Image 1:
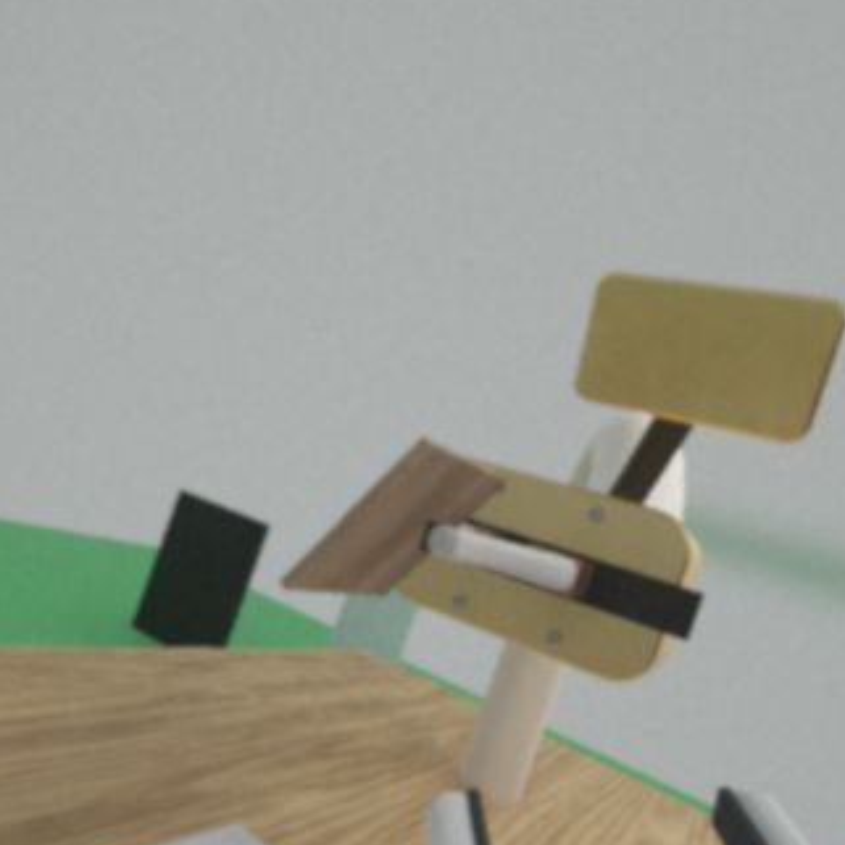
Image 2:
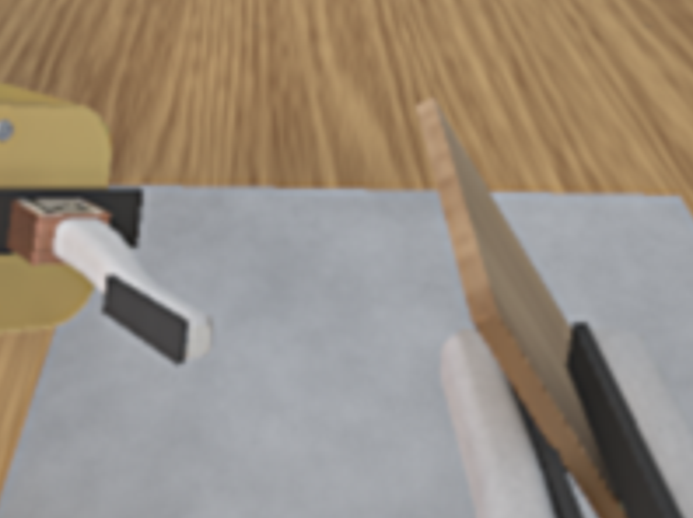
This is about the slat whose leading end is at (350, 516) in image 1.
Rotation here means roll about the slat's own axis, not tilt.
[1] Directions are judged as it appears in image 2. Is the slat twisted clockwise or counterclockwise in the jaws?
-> counterclockwise
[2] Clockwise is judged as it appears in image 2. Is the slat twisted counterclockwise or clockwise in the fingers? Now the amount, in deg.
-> 31 degrees counterclockwise
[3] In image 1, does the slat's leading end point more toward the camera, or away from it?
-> toward
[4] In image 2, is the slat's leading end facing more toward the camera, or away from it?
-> away
